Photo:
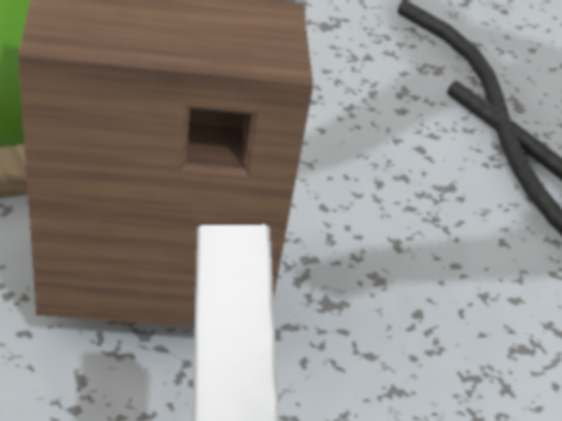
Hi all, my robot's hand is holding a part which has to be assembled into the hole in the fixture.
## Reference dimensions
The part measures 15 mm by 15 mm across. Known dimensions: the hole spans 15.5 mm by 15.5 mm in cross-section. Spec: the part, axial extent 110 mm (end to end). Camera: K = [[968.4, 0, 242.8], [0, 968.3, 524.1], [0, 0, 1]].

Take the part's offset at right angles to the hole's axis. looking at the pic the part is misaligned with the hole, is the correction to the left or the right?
to the left

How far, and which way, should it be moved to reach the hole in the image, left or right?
3.1 mm left

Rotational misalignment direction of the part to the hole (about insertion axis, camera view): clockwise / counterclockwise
counterclockwise

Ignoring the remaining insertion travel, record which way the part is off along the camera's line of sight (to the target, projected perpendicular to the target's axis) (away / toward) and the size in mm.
Toward, 10.4 mm

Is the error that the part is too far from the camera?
No
